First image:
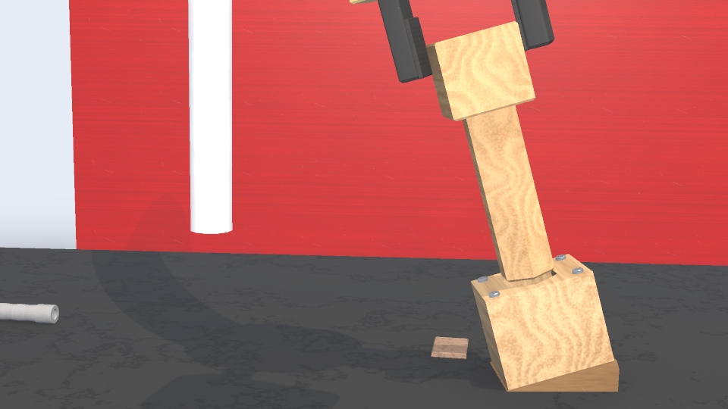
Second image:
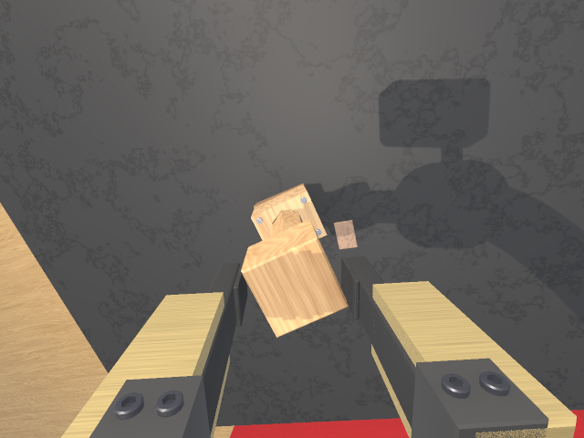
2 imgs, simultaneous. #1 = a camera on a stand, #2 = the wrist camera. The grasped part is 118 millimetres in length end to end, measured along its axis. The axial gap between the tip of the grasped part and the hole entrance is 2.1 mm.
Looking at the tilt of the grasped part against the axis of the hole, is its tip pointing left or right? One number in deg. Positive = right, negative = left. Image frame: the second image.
0
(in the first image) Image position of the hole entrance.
[529, 277]
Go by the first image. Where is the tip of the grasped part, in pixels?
[528, 273]
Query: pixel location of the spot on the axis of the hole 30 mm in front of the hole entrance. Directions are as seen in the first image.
[514, 218]
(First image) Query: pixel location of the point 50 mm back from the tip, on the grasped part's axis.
[503, 173]
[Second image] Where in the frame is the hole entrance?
[288, 224]
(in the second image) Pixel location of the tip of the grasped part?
[288, 225]
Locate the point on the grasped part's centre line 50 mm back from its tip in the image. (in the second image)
[291, 244]
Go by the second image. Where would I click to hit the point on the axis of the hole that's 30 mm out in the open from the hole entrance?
[289, 234]
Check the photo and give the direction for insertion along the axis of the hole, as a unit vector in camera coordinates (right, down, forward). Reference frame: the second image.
[-0.03, -0.23, 0.97]
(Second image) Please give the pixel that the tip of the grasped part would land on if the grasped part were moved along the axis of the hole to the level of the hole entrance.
[288, 224]
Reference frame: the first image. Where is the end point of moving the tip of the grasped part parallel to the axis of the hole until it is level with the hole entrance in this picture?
[529, 277]
